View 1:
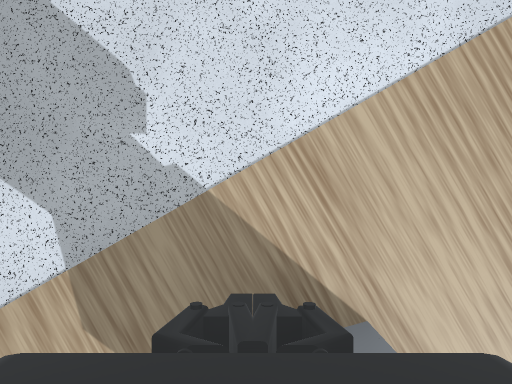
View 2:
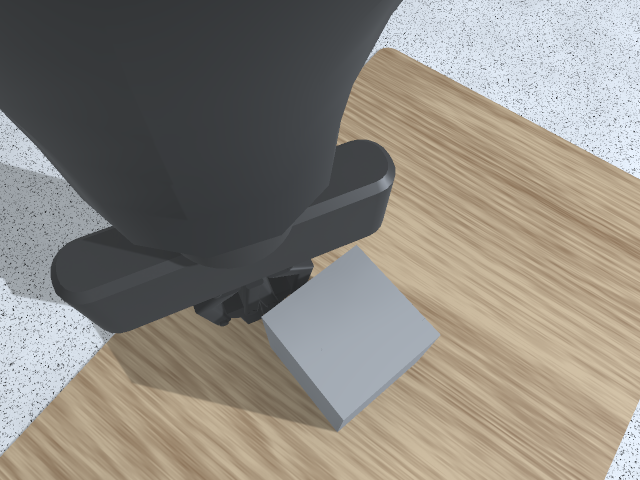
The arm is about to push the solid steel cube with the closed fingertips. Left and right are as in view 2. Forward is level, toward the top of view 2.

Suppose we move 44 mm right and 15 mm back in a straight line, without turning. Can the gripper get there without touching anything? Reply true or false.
false
